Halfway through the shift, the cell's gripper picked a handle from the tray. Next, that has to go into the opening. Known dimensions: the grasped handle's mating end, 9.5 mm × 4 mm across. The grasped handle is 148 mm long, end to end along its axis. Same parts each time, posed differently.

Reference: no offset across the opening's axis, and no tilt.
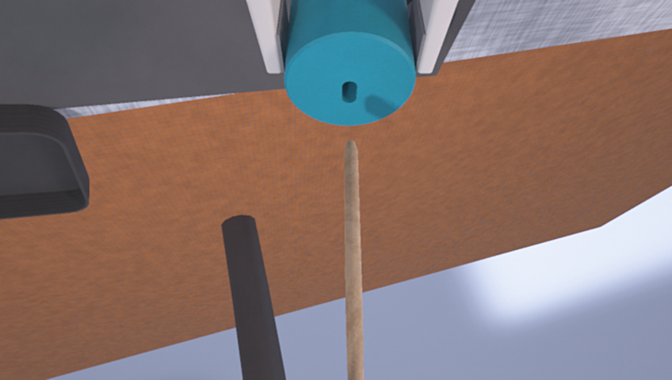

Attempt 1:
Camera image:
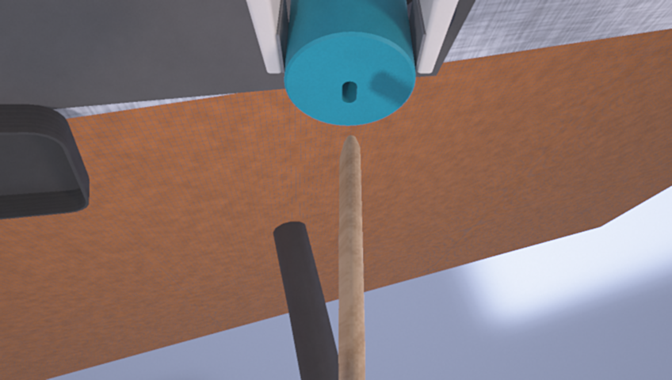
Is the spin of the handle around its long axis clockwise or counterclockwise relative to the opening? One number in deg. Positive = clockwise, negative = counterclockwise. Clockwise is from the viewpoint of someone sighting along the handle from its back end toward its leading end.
15
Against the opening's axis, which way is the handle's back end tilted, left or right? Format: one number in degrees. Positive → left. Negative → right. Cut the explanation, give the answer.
0
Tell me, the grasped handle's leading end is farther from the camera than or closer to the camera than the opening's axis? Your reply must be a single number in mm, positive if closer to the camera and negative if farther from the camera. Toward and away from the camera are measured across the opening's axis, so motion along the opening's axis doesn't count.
12.4
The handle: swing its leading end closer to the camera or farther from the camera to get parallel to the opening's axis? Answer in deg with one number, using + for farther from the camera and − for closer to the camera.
0

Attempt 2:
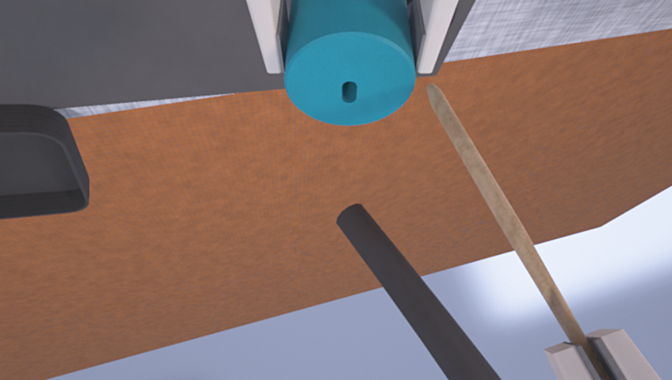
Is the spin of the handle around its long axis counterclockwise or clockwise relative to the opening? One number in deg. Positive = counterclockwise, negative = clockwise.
19
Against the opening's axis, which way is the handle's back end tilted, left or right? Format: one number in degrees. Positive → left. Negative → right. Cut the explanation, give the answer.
-18

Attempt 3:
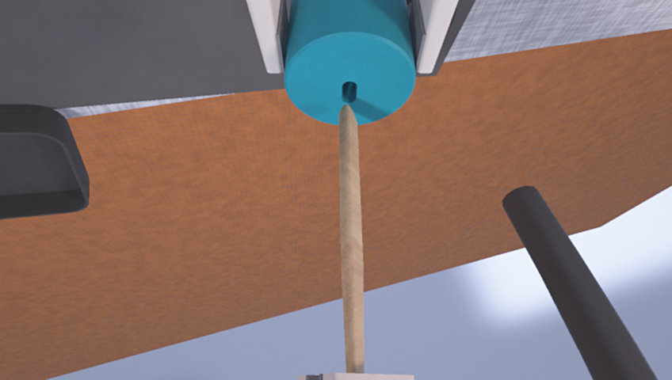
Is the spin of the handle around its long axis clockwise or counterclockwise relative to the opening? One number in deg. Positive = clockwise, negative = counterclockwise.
-25
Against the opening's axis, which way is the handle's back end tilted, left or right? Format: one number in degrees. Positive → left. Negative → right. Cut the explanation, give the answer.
0
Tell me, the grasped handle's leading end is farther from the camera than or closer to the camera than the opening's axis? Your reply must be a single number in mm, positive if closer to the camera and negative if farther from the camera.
-4.3
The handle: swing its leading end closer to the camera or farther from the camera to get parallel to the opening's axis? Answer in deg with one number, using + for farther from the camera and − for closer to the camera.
-1

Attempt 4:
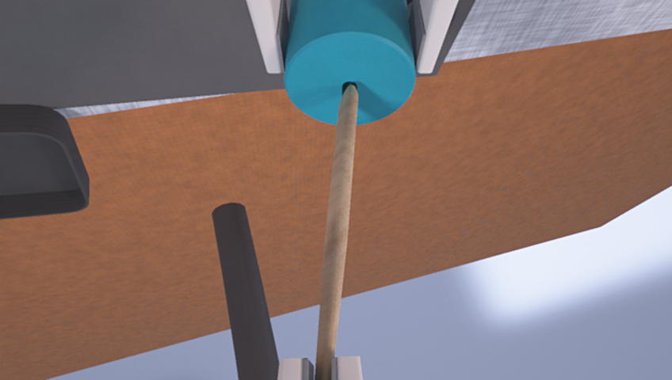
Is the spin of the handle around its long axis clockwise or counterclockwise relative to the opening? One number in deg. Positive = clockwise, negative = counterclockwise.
23
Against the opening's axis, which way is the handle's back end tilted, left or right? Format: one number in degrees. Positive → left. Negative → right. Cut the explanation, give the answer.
5
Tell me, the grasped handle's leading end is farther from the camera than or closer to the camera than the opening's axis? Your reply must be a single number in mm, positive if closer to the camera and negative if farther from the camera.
2.2
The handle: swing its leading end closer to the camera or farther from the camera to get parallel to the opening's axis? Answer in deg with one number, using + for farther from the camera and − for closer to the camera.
0

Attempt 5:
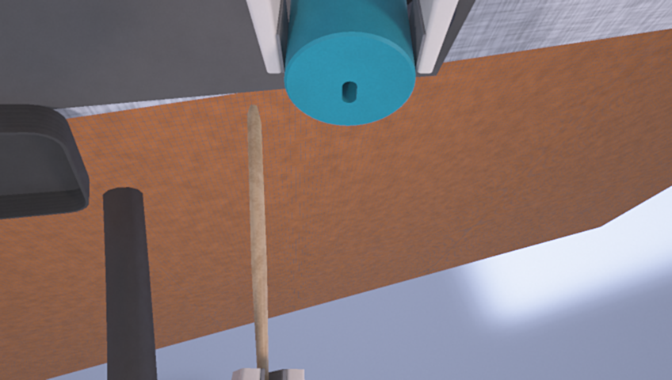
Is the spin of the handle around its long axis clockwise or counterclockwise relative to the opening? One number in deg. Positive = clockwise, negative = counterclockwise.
4
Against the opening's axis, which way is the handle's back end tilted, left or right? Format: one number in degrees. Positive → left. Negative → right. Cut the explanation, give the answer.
-6
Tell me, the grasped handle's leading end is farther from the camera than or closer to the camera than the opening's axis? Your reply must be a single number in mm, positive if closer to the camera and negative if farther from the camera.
-7.0
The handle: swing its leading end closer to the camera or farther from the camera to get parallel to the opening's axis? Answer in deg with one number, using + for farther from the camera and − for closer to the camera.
12

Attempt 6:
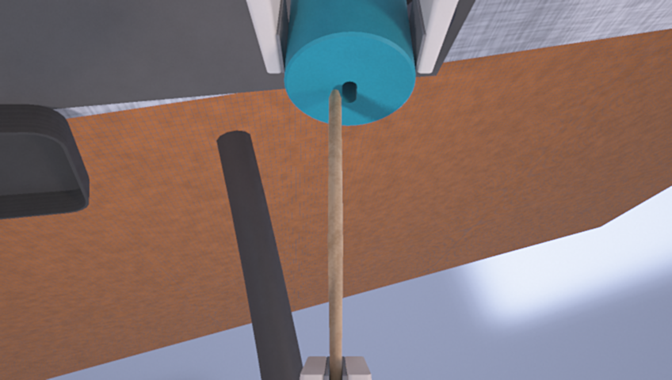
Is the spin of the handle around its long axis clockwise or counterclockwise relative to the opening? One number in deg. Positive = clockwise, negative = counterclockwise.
0
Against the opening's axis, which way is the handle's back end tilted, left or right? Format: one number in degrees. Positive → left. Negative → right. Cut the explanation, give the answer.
0
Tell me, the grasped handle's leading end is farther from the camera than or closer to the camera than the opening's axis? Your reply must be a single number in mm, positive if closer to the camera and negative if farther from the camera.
0.4
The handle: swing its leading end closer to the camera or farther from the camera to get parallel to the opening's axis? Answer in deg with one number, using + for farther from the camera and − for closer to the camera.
0

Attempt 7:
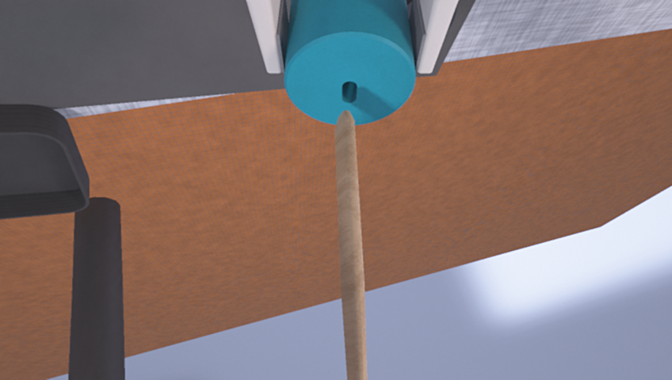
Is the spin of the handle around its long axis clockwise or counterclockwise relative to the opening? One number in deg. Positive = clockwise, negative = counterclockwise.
22
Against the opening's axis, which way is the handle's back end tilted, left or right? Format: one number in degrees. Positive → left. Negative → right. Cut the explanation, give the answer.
-2
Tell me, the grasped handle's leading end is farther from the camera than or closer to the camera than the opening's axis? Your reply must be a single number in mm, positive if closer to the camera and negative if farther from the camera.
2.3
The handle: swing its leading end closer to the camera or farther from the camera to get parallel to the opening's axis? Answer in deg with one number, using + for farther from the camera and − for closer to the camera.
5
